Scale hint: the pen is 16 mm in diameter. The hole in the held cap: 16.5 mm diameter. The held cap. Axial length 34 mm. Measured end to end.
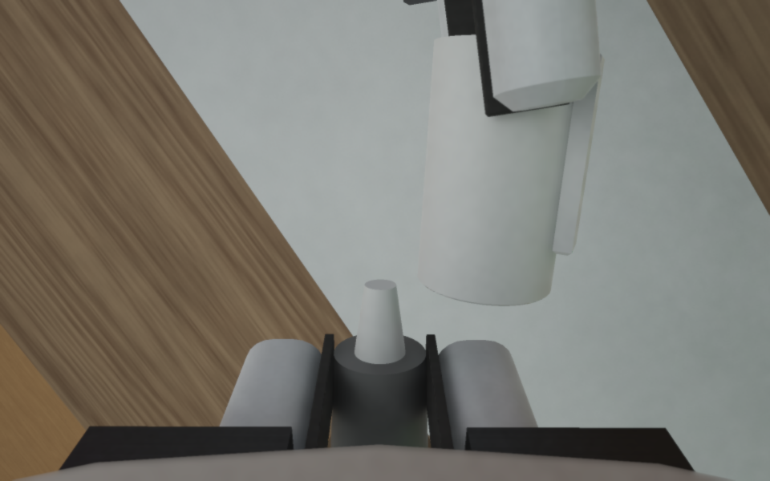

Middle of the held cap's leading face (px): x=482, y=281
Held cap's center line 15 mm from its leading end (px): x=493, y=182
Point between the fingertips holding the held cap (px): x=507, y=115
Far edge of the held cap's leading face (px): x=478, y=261
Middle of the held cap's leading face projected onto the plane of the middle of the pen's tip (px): x=482, y=284
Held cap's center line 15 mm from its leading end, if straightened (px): x=488, y=182

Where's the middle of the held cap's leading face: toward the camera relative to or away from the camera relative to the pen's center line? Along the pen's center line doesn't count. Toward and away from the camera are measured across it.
Away

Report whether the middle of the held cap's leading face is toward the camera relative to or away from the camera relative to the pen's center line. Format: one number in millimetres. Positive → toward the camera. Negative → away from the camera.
-1.8

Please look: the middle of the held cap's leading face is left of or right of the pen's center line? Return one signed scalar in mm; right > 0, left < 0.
15.3

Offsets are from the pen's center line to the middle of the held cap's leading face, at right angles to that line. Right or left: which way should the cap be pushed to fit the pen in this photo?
It should be pushed to the left.

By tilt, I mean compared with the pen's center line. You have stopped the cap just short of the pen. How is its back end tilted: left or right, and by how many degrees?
Right, 2°

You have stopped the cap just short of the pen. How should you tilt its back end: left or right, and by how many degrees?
Left, 2°

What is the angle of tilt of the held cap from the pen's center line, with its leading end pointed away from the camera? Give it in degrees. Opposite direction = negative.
1

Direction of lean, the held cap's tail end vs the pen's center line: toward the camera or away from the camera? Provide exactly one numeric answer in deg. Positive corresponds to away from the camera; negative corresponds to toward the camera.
-1
